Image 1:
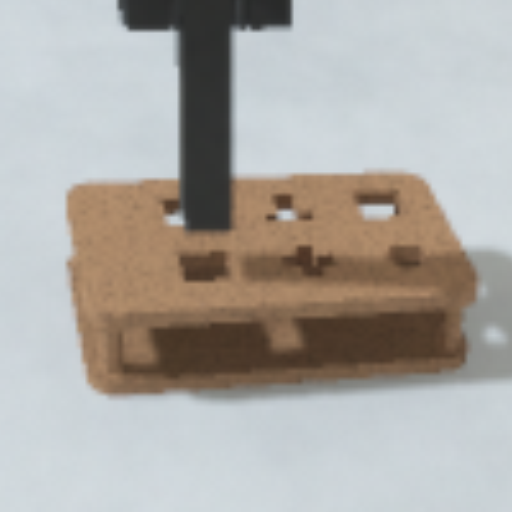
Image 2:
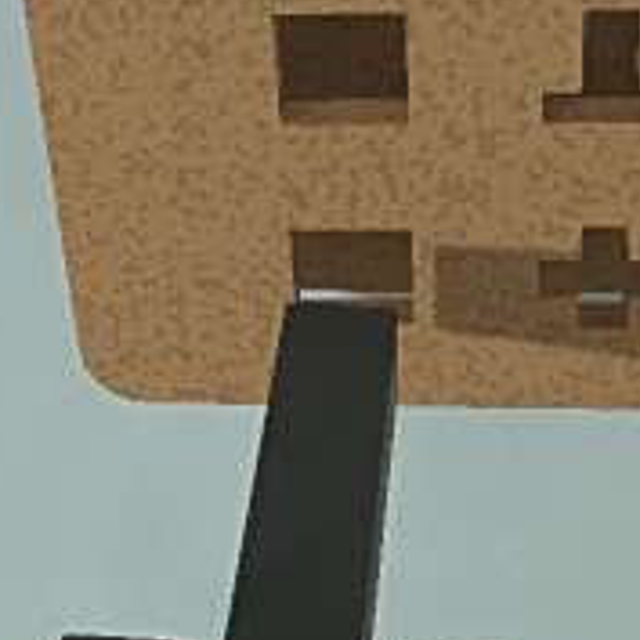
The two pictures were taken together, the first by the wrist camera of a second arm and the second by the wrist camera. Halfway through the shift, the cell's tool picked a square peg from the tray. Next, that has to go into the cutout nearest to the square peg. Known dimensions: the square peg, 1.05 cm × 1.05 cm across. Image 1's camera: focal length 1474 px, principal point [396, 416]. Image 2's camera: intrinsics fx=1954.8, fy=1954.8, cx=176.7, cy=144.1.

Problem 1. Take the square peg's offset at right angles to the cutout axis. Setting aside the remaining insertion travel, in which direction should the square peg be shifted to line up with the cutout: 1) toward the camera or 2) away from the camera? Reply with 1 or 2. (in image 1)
1

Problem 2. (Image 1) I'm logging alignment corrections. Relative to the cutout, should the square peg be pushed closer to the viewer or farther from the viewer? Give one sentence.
It should be pushed closer to the viewer.

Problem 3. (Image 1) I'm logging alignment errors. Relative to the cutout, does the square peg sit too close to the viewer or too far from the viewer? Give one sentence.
It sits too far from the viewer.

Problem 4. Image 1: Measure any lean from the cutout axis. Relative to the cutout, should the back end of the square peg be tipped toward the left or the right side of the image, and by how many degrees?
Toward the right side, 2 degrees

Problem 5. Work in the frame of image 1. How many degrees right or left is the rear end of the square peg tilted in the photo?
2° left.
